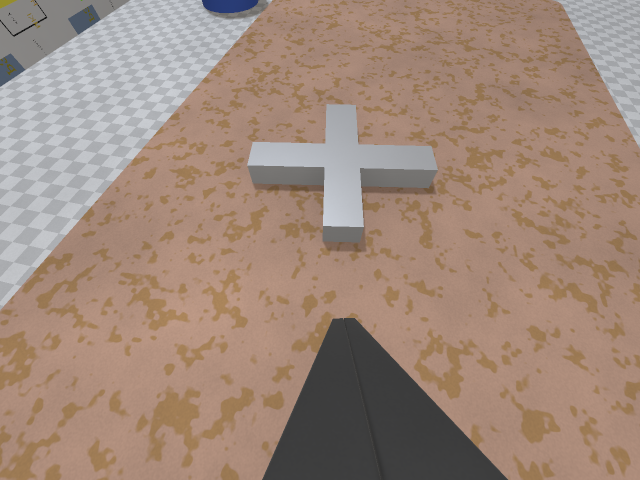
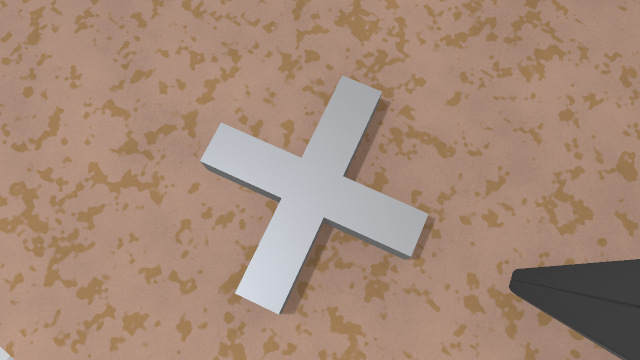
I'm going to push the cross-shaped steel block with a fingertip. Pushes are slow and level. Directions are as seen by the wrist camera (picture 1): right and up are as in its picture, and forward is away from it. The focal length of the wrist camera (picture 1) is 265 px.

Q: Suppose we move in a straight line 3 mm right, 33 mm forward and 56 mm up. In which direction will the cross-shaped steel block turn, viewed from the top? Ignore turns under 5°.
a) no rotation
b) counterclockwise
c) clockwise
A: a
